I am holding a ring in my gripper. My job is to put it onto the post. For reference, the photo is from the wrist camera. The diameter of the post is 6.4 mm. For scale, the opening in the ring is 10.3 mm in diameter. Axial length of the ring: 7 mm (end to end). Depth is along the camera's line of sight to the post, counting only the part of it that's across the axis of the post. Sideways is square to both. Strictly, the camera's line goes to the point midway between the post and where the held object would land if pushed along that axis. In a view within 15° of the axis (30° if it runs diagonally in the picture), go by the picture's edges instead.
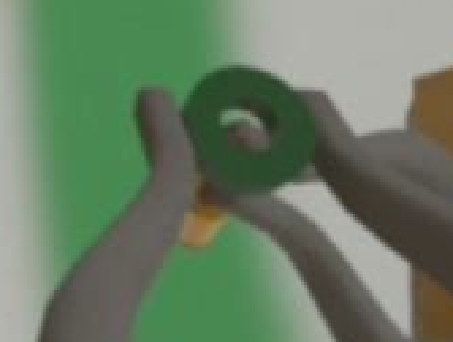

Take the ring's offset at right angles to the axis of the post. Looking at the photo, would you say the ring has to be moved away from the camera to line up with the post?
Yes

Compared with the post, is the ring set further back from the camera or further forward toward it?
Further forward

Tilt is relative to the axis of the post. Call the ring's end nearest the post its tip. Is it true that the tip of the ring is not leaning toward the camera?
No
